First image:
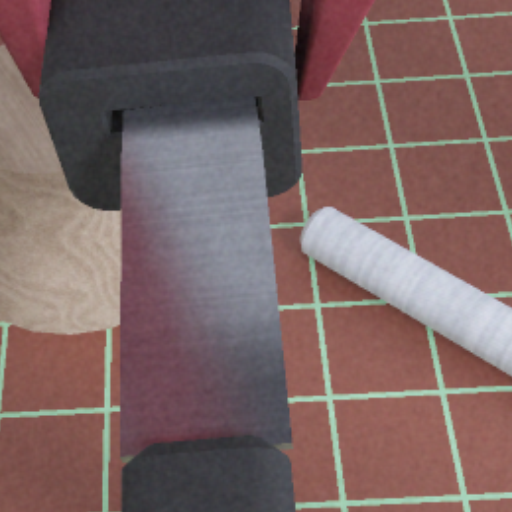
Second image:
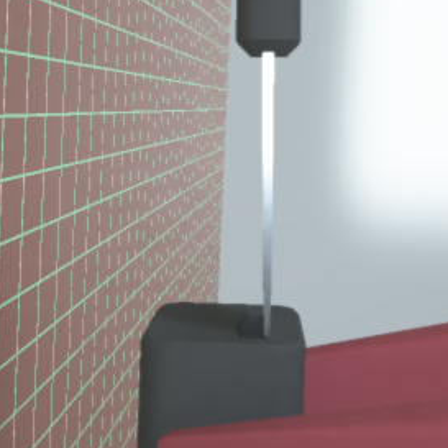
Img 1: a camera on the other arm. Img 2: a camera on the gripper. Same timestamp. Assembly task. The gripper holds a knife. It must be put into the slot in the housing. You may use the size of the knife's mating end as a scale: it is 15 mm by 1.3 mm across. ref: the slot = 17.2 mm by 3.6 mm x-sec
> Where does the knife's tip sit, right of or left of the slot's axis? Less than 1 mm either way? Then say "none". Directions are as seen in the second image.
Right
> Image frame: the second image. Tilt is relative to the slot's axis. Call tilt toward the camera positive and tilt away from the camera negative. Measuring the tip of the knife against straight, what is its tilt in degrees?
-2.0°
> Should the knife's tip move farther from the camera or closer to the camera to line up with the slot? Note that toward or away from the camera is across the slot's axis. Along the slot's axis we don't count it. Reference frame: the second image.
Farther
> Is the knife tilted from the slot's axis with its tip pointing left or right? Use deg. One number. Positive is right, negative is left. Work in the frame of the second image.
+1.5
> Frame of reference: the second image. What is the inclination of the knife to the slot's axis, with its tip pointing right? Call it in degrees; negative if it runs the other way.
+1.5
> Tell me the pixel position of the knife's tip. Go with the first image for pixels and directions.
[189, 104]
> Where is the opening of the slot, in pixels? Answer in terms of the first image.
[182, 118]
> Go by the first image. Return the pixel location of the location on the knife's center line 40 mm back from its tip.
[205, 438]
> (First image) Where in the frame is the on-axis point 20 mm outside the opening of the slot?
[181, 261]
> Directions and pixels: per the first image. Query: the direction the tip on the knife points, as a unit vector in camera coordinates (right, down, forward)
[-0.03, -0.82, 0.57]
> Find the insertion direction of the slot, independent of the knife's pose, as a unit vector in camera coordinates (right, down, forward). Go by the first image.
[0.01, -0.81, 0.59]
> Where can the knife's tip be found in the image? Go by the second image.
[267, 323]
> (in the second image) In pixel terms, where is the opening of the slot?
[251, 323]
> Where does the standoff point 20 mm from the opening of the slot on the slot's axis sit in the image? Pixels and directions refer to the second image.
[255, 195]
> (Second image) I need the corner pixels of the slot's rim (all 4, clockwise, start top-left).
[241, 311], [262, 312], [263, 337], [238, 337]
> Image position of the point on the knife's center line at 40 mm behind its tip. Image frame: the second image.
[268, 64]
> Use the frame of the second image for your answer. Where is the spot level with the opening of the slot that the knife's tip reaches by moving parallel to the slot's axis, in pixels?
[266, 326]
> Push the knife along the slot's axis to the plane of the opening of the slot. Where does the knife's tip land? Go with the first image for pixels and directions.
[189, 102]
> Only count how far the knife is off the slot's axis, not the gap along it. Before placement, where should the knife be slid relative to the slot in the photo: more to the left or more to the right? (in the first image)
It should be slid more to the left.
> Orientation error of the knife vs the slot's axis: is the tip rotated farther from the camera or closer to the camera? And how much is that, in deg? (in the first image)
Closer, 1.2 degrees
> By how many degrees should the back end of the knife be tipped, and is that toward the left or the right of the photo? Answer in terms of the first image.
2.2°, toward the left.
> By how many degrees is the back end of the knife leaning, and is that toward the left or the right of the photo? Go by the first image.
2.2°, toward the right.
